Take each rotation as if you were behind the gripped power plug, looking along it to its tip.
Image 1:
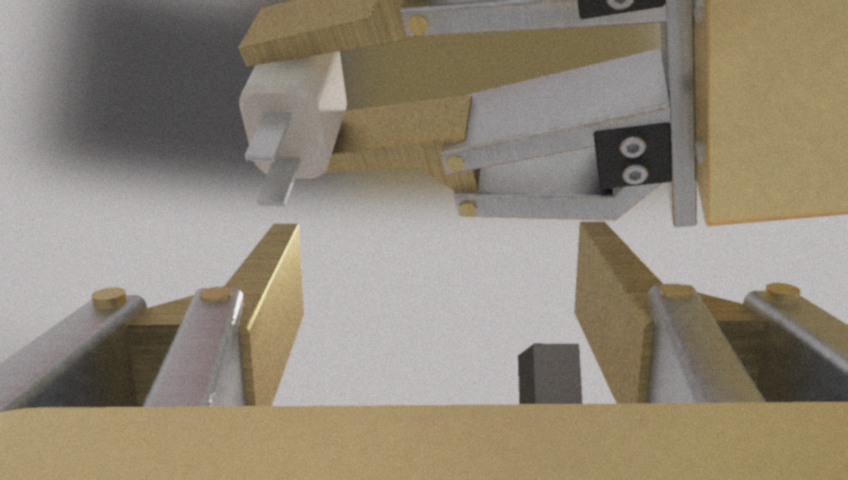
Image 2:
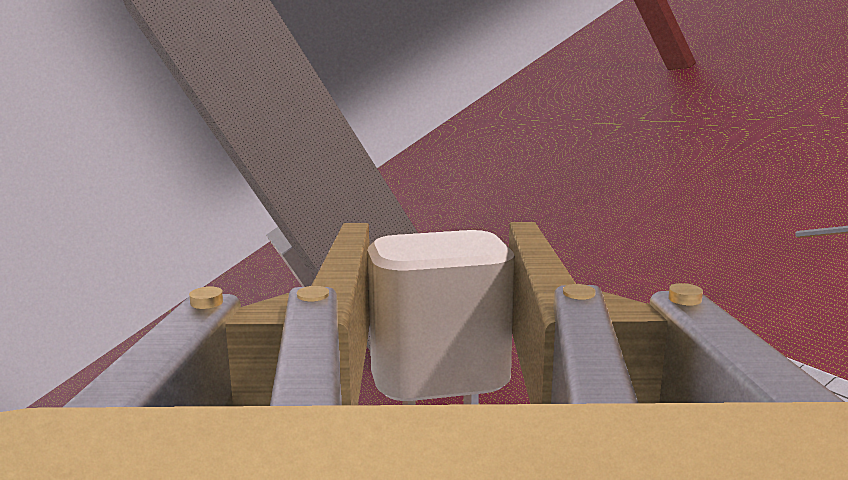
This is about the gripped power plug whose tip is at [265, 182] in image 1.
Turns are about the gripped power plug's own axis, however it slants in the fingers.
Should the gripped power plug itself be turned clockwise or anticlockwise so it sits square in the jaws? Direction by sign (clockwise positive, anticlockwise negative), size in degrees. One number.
11
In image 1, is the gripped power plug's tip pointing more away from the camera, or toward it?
Toward
